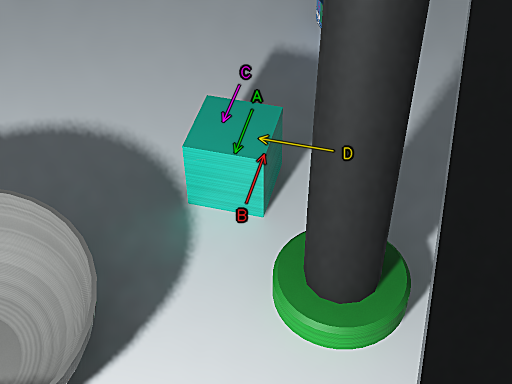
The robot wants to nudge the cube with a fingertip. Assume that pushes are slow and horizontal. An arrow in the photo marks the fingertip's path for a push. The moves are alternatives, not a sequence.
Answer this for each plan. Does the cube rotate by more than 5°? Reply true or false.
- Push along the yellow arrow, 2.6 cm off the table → true
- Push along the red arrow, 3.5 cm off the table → true
